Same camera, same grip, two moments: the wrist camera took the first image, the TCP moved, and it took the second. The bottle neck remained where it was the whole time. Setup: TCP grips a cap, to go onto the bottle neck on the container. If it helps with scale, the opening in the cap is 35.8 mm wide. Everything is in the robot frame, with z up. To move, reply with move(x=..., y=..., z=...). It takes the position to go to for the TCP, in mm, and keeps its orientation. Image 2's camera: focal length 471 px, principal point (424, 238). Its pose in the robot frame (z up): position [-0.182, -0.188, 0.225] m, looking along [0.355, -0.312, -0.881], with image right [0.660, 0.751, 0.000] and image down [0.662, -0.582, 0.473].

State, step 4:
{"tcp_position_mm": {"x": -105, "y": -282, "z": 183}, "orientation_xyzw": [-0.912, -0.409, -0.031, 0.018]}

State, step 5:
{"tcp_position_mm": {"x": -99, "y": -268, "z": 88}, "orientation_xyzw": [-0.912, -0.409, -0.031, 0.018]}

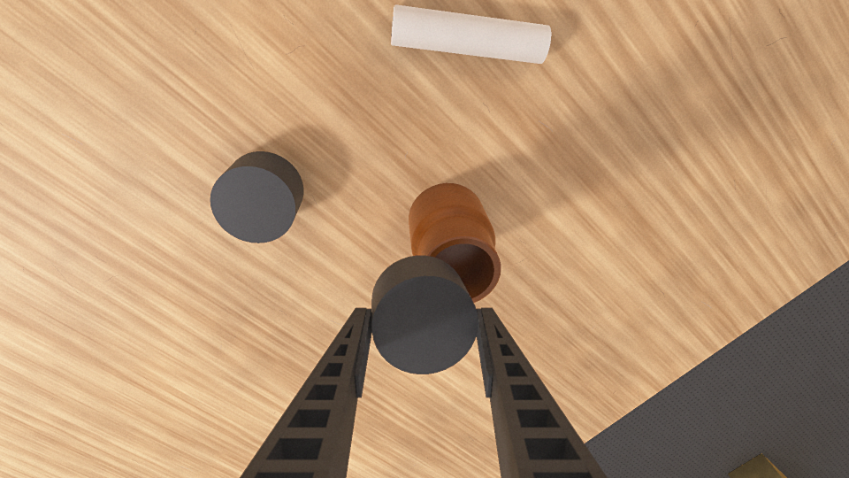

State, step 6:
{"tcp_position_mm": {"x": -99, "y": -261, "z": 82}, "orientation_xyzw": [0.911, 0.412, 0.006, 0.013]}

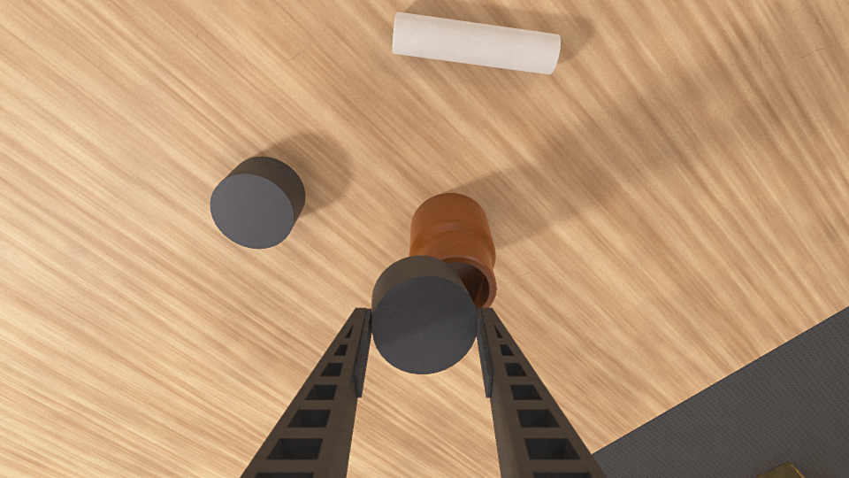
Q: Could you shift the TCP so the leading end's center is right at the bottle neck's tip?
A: move(x=-88, y=-250, z=75)

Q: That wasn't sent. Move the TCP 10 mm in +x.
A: move(x=-89, y=-261, z=82)

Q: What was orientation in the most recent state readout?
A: [0.911, 0.412, 0.006, 0.013]

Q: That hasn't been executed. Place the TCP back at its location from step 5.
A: move(x=-99, y=-268, z=88)
